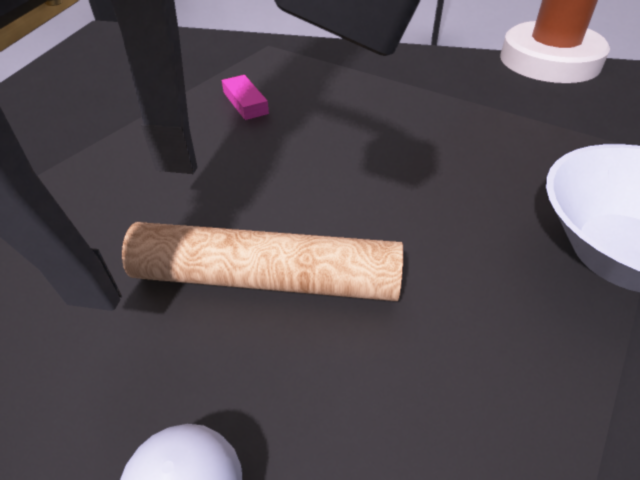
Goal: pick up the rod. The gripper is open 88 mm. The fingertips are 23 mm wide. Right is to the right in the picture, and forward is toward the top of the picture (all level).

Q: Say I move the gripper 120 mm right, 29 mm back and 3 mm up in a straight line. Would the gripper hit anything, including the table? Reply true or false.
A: false
